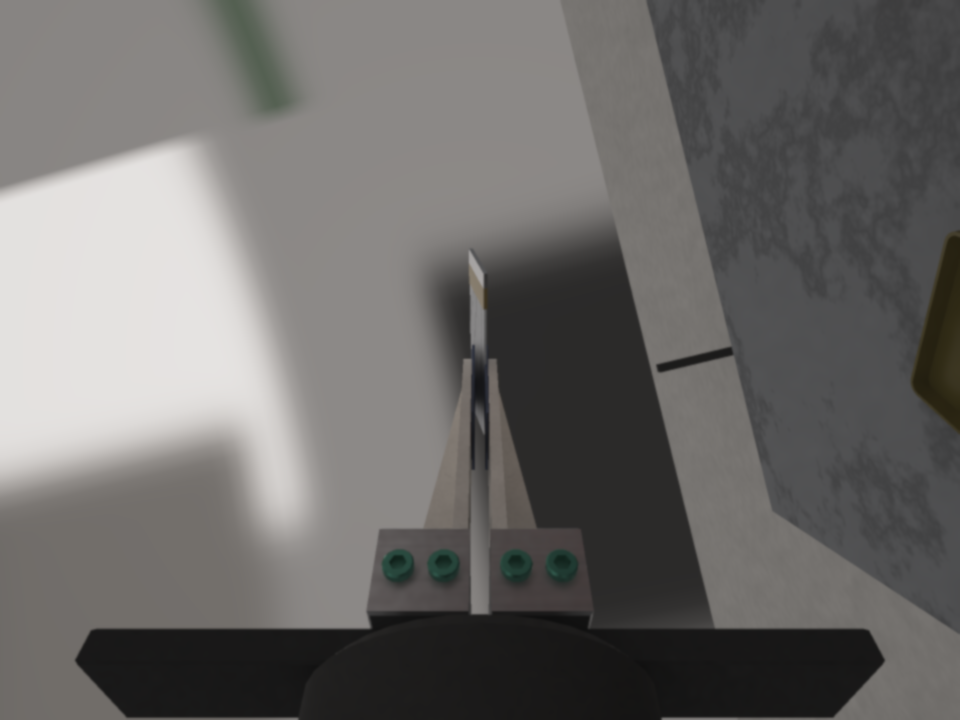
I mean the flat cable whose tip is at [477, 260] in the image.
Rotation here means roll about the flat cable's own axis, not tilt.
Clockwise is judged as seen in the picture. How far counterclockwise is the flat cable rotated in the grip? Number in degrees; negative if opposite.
14

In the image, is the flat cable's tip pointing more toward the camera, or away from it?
Toward
